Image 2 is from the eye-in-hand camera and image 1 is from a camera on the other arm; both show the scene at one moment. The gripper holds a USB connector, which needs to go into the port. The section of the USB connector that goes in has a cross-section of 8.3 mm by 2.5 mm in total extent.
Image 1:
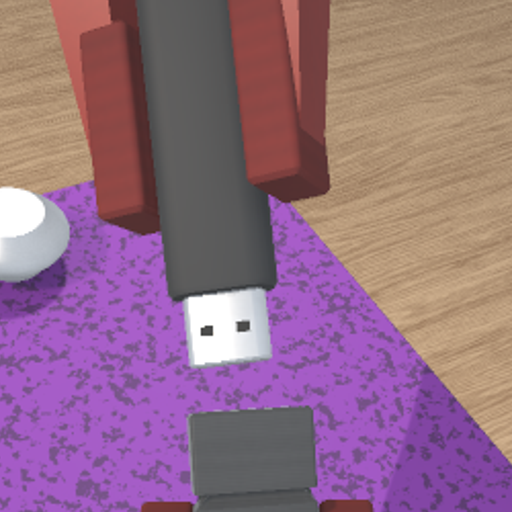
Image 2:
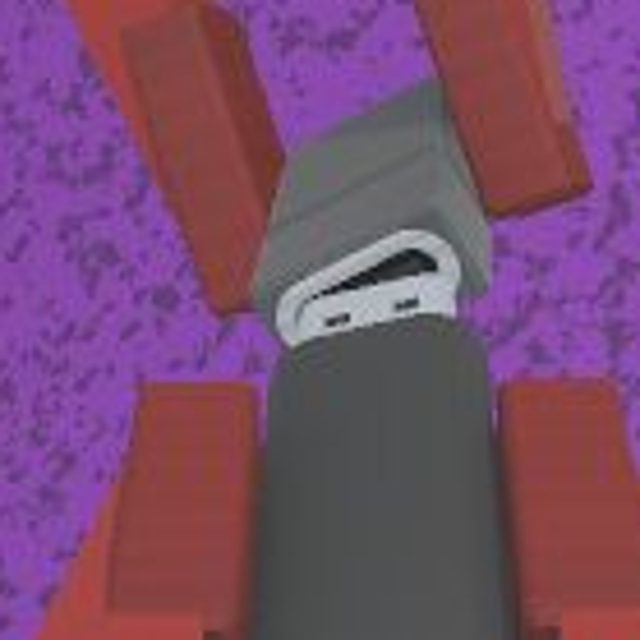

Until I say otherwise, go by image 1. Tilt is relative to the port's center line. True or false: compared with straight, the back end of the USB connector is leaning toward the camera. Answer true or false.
false

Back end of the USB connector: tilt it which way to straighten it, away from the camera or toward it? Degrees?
Toward the camera, 4°

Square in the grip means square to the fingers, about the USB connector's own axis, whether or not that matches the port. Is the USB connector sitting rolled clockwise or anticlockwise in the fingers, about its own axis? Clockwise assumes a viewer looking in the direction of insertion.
Anticlockwise

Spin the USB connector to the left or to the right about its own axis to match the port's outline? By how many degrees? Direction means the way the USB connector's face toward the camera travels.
Right, 16 degrees

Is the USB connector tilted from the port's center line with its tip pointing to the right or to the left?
Right

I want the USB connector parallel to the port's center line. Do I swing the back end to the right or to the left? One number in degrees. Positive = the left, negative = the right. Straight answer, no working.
-3

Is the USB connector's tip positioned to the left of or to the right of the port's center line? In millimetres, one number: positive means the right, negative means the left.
-1

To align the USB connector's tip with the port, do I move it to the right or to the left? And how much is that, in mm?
Right, 1 mm

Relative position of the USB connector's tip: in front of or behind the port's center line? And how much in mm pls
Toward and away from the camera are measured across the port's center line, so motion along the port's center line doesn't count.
In front, 1 mm

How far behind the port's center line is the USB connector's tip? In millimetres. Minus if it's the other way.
-1

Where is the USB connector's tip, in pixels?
(231, 363)

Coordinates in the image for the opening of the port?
(248, 409)

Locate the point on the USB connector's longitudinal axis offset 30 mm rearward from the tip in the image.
(198, 63)

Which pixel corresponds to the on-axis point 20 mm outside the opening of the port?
(235, 208)

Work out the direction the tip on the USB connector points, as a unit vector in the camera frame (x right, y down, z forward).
[0.11, 0.99, -0.01]

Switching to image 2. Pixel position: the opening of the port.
(367, 295)

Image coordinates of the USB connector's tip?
(377, 304)

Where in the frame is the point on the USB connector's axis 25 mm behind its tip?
(379, 572)

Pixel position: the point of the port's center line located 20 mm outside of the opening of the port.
(339, 474)

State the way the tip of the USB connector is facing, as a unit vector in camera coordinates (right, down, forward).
[0.00, -0.46, 0.89]

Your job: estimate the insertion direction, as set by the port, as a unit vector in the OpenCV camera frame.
[0.06, -0.42, 0.90]

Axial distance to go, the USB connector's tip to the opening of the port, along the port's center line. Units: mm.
5 mm

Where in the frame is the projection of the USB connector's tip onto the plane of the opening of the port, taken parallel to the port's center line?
(382, 268)

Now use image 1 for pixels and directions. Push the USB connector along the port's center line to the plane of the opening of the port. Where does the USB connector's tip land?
(234, 410)

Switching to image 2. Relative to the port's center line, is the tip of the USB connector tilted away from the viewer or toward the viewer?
Toward

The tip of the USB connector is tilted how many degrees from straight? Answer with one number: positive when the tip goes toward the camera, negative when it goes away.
+2°
